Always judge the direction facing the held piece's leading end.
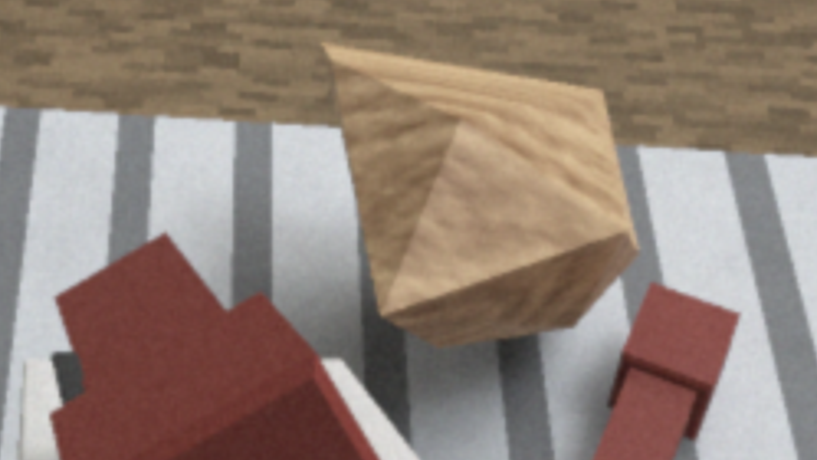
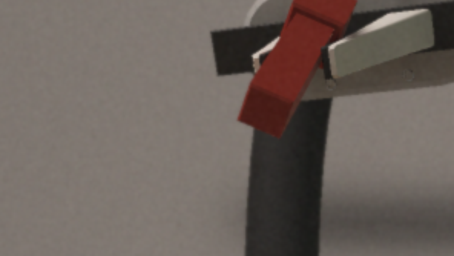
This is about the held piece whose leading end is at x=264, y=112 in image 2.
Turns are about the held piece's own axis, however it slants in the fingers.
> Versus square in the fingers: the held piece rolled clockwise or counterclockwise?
clockwise

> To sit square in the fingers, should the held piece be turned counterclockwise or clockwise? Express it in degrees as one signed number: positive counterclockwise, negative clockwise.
31
